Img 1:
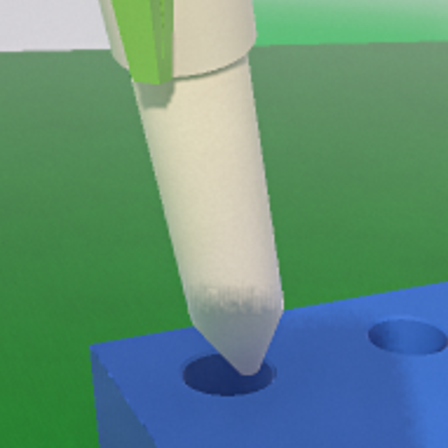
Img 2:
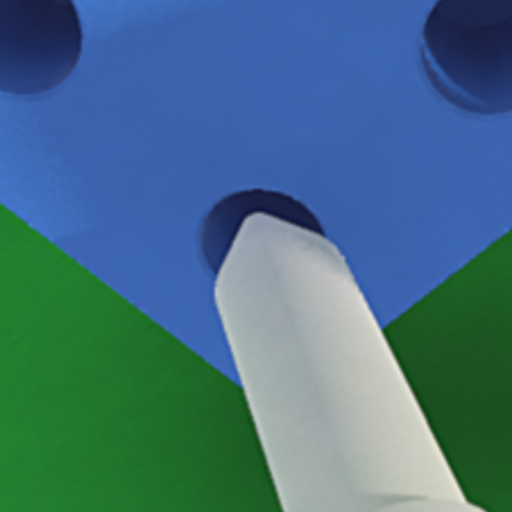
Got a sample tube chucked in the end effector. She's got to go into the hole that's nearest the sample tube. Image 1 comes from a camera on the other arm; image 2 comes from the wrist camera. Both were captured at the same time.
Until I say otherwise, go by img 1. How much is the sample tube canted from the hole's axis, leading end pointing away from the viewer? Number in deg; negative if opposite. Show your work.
If it were straight, the sample tube would be seen about 61° from end-on
It's seen about 45° from end-on
Its tail end leans 61 - 45 = 16° toward the viewer, so its leading end points away from the viewer
Final answer: 16
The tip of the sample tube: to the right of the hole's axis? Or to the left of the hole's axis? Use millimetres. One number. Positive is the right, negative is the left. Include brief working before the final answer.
Leading end at [248, 367], hole at [228, 371]
Gap along the axis ≈ 1.7 mm
Pushed straight in, it lands at [248, 374]
Its miss has a component of 20.4 px to the right
Scale that way ≈ 4.41 px/mm
Offset = 20.4 / 4.41 = 4.6 mm
Final answer: 4.6
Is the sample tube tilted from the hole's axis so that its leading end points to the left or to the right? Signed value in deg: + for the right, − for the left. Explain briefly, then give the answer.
Leading end at [248, 367]
50 mm back along its center line: [211, 180]
If it were straight, that would be at [249, 148]
The difference has a component of 37.2 px to the left
At about 5.23 px/mm, that's 37.2 / 5.23 = 7.1 mm
Its tail end leans asin(7.1 / 50) = 8° that way, so its leading end points to the right
Final answer: 8
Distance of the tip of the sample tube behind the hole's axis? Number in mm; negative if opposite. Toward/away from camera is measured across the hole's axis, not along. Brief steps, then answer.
Img 1: leading end at [248, 367], hole at [228, 371]
Img 2: leading end at [258, 227], hole at [263, 248]
Let g be the gap along the axis, d the offset away from img 1's camera, and s the offset to the right in img 1
s ≈ 4.6 mm
In img 1 it looks 0.8 mm out along the axis: 0.87 g + 0.49 d - 0.01 s = 0.8
In img 2 it looks -1.5 mm across the axis (right is positive): -0.82 d - 0.57 s = -1.5
Solving: g = 1.7 mm, d = -1.4 mm
Final answer: -1.4
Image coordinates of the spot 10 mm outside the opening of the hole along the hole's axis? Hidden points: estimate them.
[227, 332]
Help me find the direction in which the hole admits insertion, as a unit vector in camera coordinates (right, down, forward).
[-0.07, 0.84, 0.53]
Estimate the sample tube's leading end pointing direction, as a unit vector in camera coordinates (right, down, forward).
[0.04, 0.66, 0.75]
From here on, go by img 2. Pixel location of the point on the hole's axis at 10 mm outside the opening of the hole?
[256, 279]
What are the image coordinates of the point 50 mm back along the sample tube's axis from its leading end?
[338, 422]
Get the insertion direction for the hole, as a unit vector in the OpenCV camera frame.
[-0.02, -0.63, 0.78]
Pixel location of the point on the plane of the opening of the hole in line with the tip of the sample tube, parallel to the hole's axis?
[259, 221]
